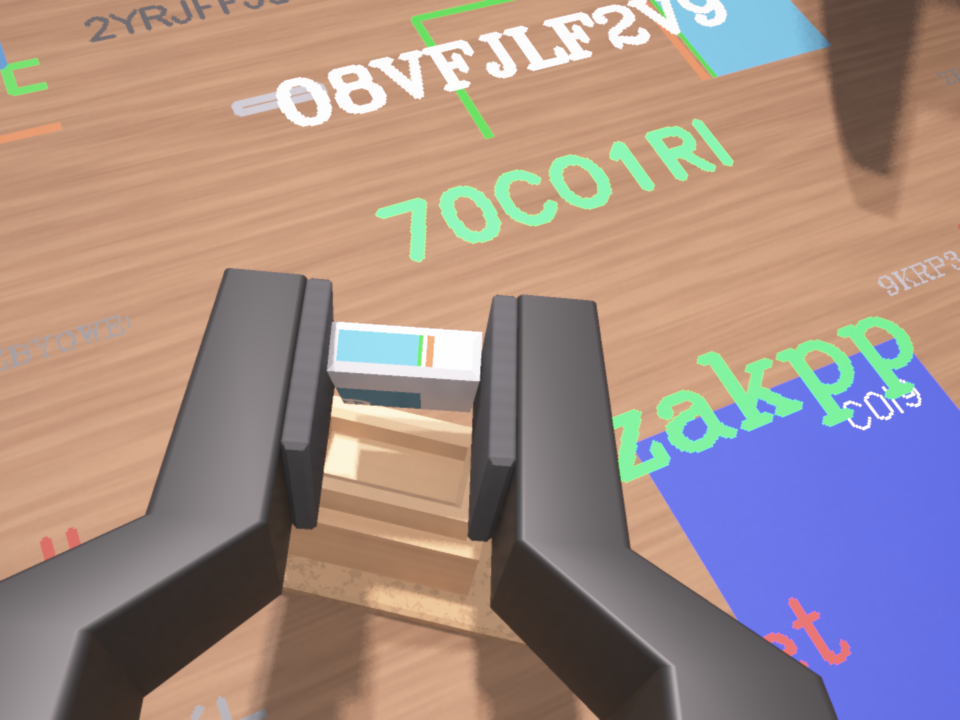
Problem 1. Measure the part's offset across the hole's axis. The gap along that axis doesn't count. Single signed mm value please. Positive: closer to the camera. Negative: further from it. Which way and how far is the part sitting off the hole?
-4.4
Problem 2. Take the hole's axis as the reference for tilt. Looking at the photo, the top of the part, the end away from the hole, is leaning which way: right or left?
left
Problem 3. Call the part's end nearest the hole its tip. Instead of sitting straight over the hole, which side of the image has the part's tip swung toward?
Right
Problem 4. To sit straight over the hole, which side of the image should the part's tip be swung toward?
Left
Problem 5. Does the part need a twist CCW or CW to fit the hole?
It needs a 10° twist CW.
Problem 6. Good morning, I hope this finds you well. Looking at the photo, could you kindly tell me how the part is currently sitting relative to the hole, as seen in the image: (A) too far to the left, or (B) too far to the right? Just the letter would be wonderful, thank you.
B
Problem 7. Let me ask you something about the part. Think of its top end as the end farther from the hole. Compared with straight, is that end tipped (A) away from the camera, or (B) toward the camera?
B
